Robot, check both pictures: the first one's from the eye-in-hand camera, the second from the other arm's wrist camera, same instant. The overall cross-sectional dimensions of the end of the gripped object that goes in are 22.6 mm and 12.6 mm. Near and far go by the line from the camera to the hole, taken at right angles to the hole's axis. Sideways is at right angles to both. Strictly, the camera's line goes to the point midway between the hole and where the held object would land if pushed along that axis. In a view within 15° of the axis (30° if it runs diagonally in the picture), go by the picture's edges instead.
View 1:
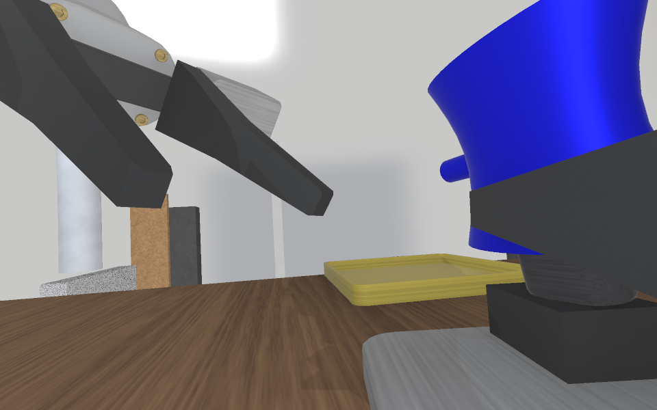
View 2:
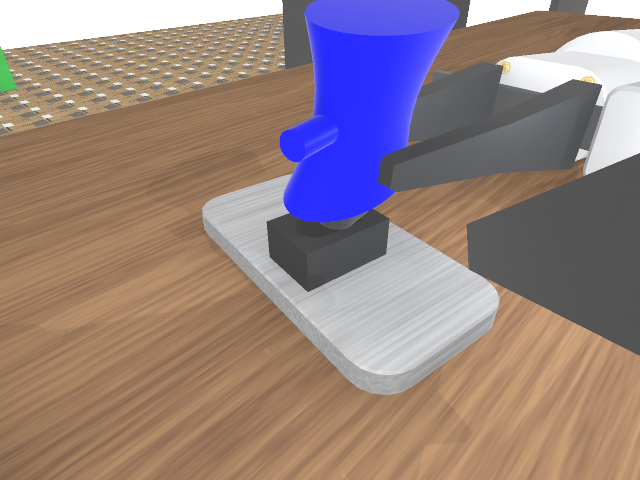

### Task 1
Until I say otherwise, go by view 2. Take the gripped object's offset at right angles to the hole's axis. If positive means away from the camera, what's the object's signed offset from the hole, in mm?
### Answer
+3.7 mm
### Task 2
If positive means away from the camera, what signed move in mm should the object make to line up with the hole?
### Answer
-3.7 mm
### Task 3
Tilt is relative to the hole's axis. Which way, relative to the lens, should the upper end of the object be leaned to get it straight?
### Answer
Away from the lens
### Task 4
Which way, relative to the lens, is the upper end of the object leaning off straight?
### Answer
Toward the lens
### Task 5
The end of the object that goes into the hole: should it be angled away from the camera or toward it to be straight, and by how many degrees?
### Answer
Toward the camera, 7°
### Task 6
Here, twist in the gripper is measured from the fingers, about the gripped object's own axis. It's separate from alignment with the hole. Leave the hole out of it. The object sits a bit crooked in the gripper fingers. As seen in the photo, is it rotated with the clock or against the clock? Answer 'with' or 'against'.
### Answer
against
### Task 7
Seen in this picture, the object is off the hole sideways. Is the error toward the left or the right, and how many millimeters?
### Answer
Toward the right, 4.6 mm
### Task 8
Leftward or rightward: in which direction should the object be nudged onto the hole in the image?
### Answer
Leftward
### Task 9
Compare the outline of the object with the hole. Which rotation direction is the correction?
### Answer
Clockwise
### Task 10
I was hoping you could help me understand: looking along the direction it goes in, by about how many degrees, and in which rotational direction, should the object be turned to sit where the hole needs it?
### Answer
18° clockwise
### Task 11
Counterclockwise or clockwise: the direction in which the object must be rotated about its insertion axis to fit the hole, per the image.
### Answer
clockwise
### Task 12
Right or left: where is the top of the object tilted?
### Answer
right
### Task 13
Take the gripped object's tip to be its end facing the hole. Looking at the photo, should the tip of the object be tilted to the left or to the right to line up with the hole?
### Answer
To the right.
